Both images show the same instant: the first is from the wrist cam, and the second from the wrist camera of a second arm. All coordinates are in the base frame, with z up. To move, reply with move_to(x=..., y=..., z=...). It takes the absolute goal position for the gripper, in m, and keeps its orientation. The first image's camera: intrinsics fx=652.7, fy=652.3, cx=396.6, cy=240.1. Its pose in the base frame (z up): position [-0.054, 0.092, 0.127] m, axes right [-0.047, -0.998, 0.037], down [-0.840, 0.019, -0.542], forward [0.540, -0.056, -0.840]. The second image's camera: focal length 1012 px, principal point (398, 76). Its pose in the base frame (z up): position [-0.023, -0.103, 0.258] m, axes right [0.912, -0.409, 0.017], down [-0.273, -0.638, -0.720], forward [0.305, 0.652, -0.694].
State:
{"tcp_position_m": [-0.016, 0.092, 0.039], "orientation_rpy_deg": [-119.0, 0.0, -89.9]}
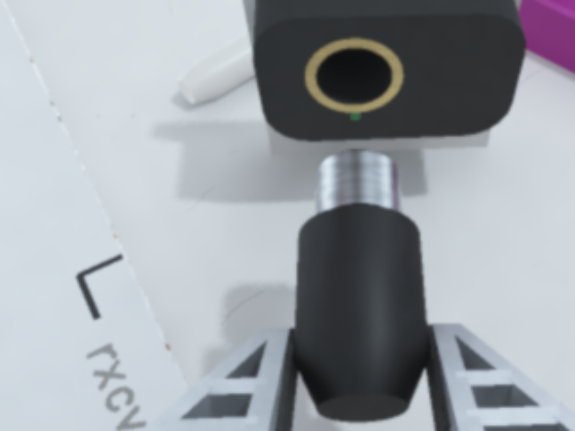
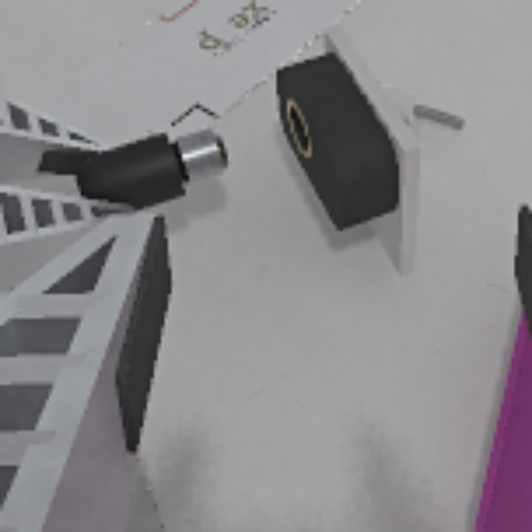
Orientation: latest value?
[-119.0, 0.0, -89.9]

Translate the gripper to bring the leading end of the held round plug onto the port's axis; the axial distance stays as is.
move_to(x=-0.016, y=0.092, z=0.037)
